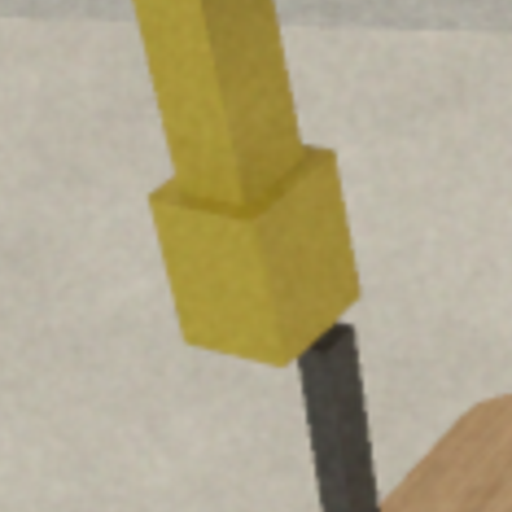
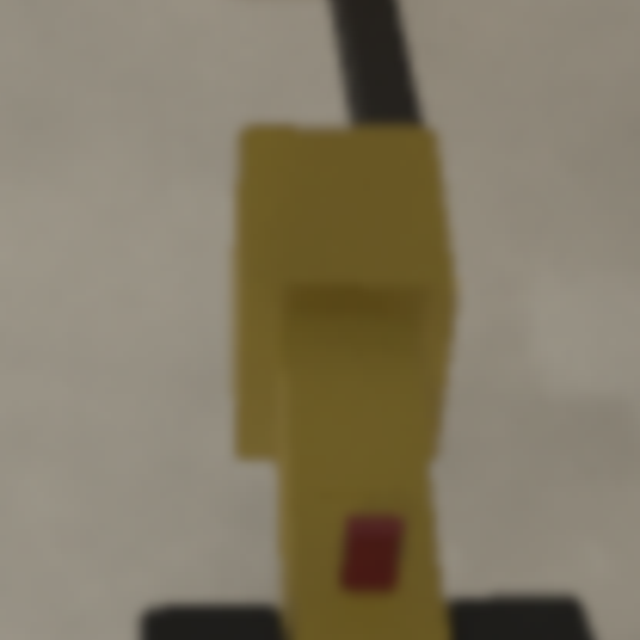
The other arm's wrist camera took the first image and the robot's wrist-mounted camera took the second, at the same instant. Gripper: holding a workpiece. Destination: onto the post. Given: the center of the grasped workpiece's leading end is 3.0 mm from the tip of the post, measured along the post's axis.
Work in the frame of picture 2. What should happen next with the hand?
Swing the workpiece's back end 3° to the right, pivoting on its leading end. Shift the workpiece 5.8 mm to the right and 2.2 mm toward the viewer. Then push it straight on.
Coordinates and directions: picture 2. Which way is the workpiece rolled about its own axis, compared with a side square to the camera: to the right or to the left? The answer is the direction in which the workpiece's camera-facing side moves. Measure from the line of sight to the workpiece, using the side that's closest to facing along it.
right
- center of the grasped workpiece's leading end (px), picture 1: (273, 319)
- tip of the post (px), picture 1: (324, 334)
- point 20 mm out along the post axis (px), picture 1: (305, 201)
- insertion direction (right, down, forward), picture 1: [0.06, 0.79, 0.61]
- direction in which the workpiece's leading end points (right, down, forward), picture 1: [0.11, 0.80, 0.59]
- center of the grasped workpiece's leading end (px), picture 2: (331, 214)
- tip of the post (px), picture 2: (392, 159)
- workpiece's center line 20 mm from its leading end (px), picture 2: (342, 366)
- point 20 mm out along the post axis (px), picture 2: (420, 306)
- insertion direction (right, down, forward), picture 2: [-0.04, -0.71, 0.70]
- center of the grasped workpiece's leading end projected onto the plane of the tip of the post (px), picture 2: (328, 193)
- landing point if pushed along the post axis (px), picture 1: (276, 338)
